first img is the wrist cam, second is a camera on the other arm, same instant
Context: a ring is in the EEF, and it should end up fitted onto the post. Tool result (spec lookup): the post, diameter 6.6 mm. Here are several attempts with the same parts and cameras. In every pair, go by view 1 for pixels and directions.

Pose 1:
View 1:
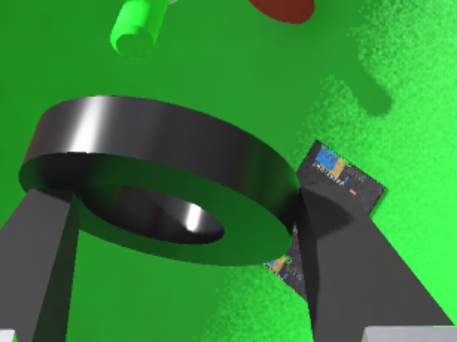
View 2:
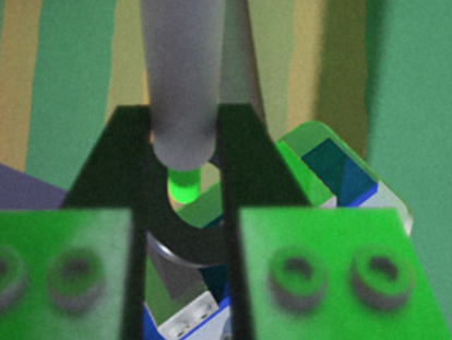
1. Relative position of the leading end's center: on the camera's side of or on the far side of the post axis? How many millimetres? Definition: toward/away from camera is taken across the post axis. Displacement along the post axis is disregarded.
far side, 2 mm
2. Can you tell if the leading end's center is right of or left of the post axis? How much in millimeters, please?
right, 9 mm
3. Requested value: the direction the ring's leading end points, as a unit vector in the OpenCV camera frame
[0.24, -0.84, 0.48]

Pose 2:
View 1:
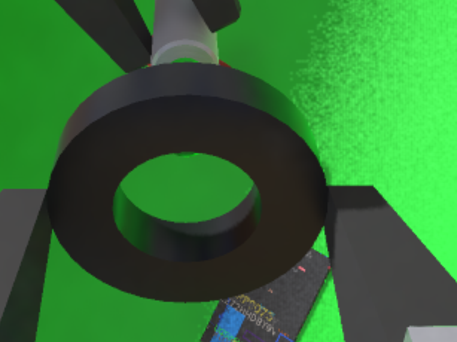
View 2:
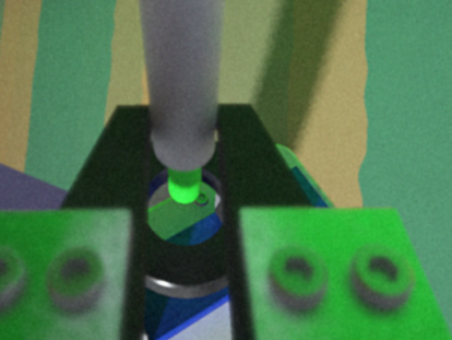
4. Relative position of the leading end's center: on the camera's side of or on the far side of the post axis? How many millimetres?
0 mm
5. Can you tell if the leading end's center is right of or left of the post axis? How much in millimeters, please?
0 mm
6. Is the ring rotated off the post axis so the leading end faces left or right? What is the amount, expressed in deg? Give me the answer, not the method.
0 deg
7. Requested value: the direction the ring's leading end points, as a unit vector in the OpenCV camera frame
[0.01, -0.55, 0.83]

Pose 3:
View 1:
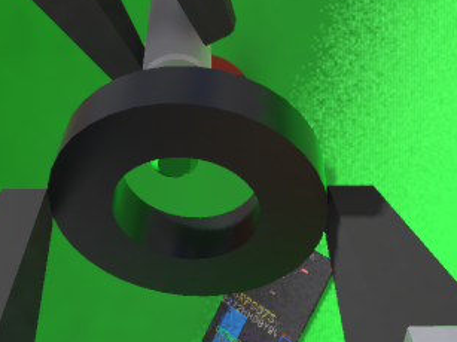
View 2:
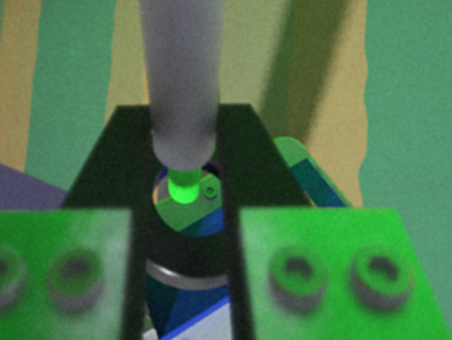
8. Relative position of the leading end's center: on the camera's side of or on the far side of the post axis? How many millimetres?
camera's side, 1 mm
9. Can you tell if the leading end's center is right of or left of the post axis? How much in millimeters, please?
right, 2 mm
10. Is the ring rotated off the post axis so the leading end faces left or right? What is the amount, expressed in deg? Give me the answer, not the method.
right, 5 deg
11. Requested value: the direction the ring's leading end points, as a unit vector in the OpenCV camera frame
[0.11, -0.61, 0.78]
